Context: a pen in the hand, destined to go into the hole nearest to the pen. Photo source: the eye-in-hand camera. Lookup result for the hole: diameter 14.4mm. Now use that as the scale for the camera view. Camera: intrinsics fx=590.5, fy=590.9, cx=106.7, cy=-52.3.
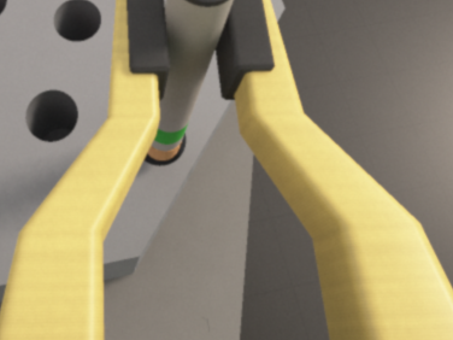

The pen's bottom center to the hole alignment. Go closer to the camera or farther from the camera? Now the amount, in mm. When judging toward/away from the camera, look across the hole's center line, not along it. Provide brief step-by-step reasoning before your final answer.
Bottom at [161, 142], hole at [159, 138]
Gap along the axis ≈ 6.1 mm
Pushed straight in, it lands at [159, 148]
Its miss has a component of 10.2 px closer to the camera
Scale that way ≈ 3.78 px/mm
Offset = 10.2 / 3.78 = 2.7 mm
Answer: 2.7 mm farther
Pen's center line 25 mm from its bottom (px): [169, 111]
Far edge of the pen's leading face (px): [164, 128]
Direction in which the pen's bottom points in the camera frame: [0.00, 0.55, 0.83]
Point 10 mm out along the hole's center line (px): [161, 126]
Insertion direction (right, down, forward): [0.00, 0.55, 0.83]
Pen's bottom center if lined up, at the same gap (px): [160, 131]
